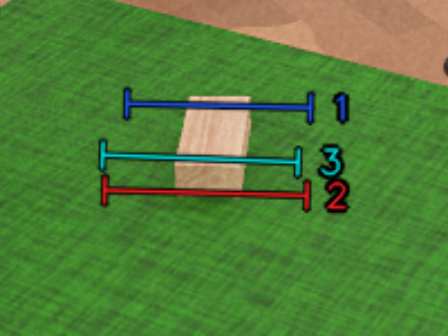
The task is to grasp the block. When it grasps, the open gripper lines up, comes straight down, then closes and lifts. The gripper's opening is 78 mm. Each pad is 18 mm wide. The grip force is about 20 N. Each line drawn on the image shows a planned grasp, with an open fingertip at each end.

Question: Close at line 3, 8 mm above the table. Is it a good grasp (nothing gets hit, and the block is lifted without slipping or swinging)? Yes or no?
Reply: Yes
